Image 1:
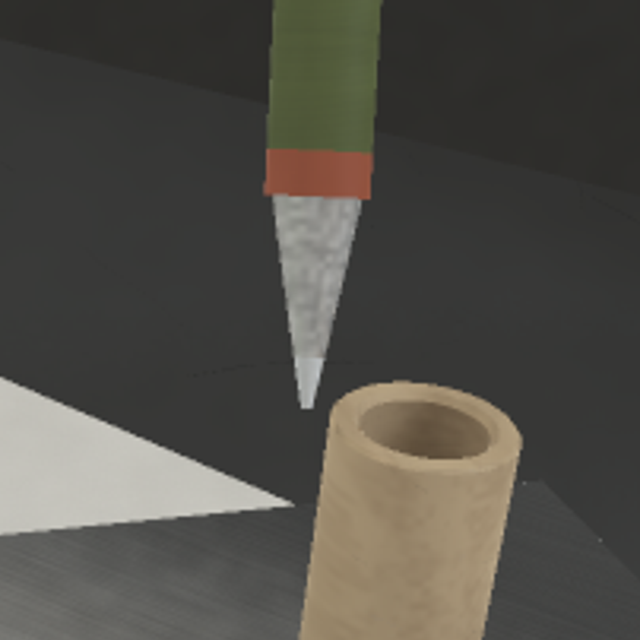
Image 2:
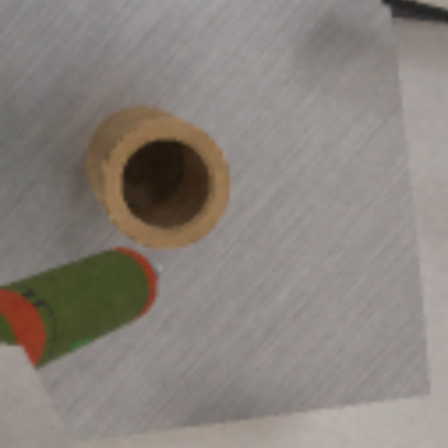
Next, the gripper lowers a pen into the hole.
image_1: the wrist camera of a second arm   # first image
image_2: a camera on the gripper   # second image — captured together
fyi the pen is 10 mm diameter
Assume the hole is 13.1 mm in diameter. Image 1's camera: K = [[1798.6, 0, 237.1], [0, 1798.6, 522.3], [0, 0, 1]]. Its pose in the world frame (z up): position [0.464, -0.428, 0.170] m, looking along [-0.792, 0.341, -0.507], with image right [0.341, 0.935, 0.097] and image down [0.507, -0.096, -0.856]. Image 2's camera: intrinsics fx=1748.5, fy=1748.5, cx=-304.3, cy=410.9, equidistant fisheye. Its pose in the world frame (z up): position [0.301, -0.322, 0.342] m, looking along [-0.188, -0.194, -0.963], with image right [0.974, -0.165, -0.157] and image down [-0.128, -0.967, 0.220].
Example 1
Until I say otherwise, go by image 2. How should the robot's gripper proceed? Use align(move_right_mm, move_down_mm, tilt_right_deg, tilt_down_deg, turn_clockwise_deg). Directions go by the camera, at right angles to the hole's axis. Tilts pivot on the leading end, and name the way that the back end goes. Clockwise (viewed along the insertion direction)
align(0.7, -12.2, 20, 1, 0)
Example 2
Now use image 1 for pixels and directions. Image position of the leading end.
(306, 408)
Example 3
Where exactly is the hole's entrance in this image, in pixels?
(426, 423)
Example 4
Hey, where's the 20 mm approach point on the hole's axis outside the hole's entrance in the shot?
(458, 233)
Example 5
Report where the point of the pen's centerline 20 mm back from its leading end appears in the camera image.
(317, 199)
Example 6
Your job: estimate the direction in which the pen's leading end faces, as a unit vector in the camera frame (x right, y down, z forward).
[-0.04, 0.98, 0.18]
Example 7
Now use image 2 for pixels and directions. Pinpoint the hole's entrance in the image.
(166, 184)
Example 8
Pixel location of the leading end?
(158, 269)
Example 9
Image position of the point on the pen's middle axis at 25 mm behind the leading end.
(111, 289)
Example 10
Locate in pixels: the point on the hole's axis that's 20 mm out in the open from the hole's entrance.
(182, 198)
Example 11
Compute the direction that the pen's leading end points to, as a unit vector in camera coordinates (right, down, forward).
[0.49, -0.18, 0.85]
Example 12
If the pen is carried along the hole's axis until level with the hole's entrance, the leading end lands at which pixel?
(157, 268)
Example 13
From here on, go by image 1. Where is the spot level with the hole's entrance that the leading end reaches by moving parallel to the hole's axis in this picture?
(304, 420)
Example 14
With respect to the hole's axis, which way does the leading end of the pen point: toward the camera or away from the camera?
Toward
